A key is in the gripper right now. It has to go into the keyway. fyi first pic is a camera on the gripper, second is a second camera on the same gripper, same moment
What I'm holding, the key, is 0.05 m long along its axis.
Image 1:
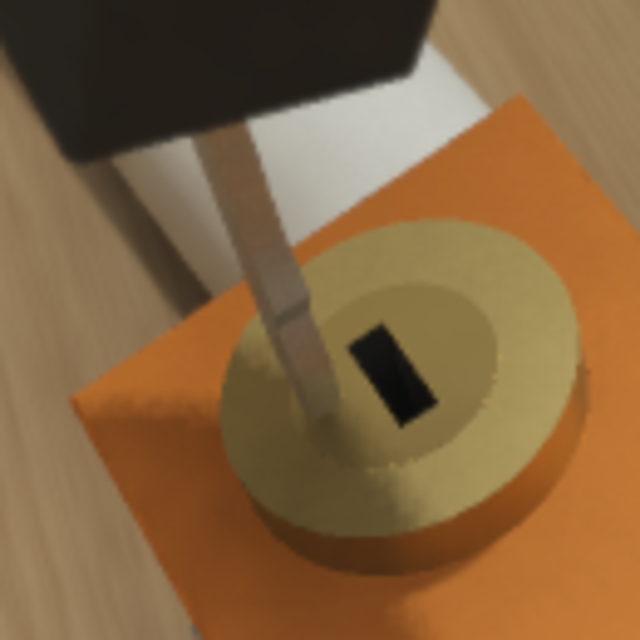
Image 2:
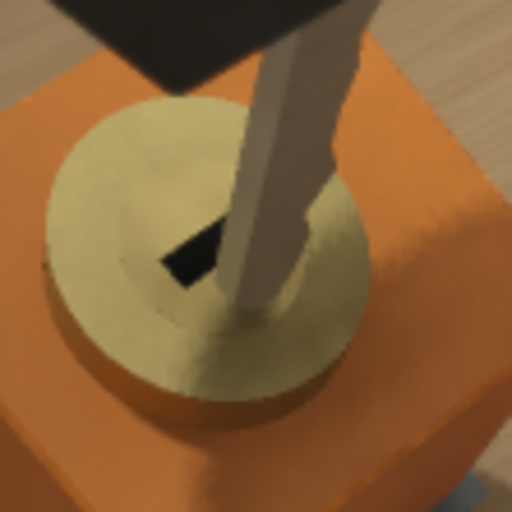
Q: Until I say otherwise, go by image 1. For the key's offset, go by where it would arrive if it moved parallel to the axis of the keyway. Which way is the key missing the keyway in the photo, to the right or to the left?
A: It's missing it to the left.
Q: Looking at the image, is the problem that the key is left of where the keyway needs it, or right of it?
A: It's left of it.
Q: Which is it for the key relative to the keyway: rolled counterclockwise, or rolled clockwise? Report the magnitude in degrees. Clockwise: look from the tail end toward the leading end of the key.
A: 2 degrees clockwise
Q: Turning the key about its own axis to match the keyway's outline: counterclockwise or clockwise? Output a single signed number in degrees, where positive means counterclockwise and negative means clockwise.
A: 2
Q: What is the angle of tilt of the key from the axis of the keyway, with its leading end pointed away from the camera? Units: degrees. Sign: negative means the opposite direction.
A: 0
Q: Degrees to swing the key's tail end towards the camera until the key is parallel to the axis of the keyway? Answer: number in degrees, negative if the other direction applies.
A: 0
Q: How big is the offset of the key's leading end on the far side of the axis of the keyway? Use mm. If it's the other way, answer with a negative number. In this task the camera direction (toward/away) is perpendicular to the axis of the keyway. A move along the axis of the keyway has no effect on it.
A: 0
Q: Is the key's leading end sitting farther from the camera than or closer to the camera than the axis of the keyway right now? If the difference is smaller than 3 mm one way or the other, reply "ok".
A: ok
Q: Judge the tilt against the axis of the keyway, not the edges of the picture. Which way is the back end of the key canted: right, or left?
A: It's canted right.
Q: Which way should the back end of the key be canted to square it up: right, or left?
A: It should be canted left.
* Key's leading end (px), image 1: (319, 401)
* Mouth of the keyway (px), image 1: (391, 374)
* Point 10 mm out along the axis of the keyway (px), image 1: (353, 271)
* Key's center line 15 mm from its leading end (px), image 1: (259, 236)
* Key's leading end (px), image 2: (256, 291)
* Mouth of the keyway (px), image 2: (212, 246)
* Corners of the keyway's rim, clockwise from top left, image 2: (158, 259), (240, 203), (266, 233), (184, 291)
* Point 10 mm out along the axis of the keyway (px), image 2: (235, 162)
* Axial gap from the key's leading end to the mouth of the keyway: 1 mm
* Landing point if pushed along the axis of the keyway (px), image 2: (253, 301)
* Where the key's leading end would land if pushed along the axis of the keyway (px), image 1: (324, 413)
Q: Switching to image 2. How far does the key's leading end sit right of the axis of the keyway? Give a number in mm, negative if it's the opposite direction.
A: 4
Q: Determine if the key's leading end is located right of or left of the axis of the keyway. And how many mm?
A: 4 mm right
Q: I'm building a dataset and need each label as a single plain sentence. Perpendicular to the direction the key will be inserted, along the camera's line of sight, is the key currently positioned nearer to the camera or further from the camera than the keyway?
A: It is positioned nearer to the camera.
